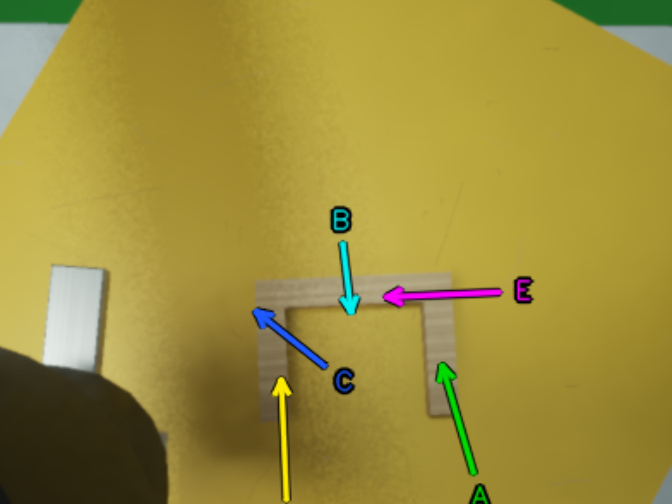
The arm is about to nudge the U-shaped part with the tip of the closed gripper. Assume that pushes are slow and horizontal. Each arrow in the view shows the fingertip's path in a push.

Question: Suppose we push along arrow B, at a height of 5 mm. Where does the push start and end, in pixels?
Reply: From [342, 243] to [351, 311]

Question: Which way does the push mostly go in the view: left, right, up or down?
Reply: down

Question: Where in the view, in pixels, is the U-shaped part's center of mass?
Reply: [354, 328]

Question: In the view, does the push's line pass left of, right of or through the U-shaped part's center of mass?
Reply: Through it

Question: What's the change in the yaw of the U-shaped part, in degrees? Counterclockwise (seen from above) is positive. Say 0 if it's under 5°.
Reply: 0
